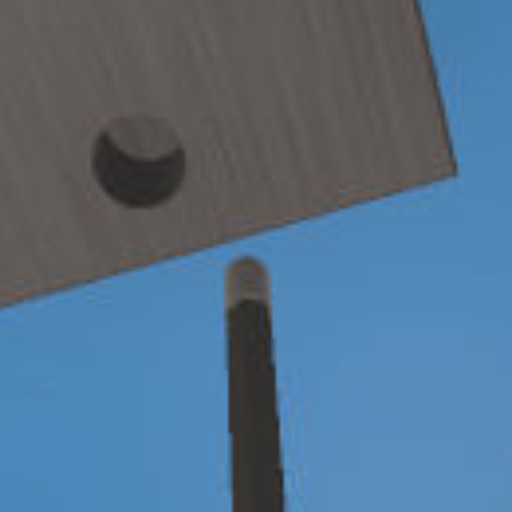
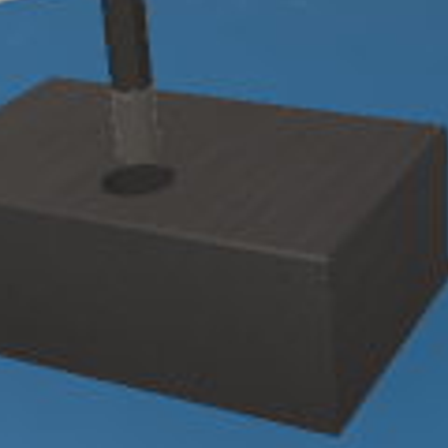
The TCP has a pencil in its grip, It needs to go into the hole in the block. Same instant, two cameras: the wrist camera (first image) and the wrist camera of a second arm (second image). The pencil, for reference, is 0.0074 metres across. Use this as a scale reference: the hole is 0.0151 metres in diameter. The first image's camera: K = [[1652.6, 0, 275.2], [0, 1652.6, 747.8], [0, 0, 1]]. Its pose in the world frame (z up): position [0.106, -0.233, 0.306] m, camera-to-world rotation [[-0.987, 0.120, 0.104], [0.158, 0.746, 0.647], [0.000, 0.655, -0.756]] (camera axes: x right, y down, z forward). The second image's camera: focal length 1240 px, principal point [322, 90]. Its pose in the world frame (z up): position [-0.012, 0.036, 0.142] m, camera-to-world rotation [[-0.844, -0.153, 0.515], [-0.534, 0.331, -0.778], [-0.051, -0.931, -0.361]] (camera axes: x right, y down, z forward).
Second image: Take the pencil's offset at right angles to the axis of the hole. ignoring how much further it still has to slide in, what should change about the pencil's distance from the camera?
make it farther
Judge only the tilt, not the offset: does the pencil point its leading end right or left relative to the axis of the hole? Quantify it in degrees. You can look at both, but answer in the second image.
0°
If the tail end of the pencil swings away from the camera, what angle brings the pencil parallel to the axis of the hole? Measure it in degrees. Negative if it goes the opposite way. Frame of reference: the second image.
3
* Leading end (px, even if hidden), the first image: [246, 274]
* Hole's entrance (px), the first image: [138, 163]
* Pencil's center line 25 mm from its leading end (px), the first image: [250, 351]
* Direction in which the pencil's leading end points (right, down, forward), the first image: [-0.04, -0.67, 0.74]
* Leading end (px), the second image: [139, 158]
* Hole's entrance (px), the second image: [138, 178]
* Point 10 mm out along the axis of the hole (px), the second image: [133, 133]
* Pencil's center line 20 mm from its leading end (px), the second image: [128, 55]
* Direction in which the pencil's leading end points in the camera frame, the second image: [0.04, 0.91, 0.40]
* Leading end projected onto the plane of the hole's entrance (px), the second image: [147, 227]
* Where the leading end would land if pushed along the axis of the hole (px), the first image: [247, 238]
